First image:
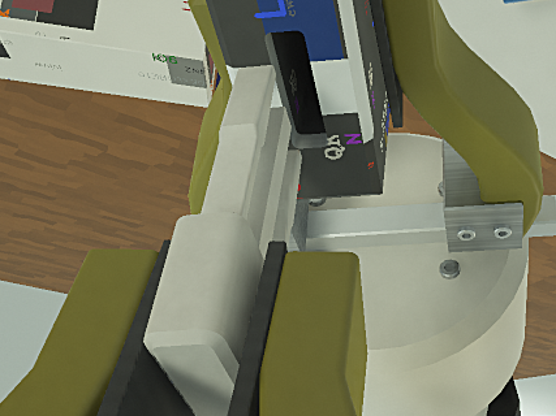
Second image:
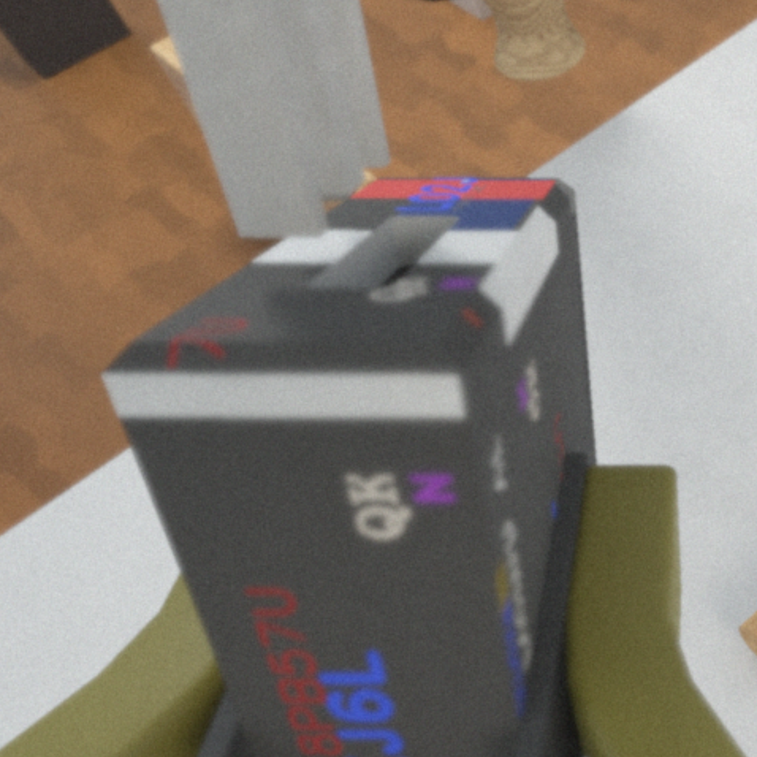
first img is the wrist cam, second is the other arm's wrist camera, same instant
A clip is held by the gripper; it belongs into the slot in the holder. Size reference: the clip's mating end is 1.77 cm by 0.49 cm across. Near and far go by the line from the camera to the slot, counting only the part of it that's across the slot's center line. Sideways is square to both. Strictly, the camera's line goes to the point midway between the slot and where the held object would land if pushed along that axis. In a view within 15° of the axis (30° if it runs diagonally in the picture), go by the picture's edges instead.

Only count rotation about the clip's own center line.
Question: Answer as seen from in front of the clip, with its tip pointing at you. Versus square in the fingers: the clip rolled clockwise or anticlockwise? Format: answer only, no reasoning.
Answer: clockwise
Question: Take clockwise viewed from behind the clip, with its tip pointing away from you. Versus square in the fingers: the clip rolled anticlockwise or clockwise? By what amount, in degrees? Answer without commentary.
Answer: anticlockwise, 6.2 degrees
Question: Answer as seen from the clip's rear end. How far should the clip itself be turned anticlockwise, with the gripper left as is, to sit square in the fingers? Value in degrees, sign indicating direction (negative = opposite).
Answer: -6.2
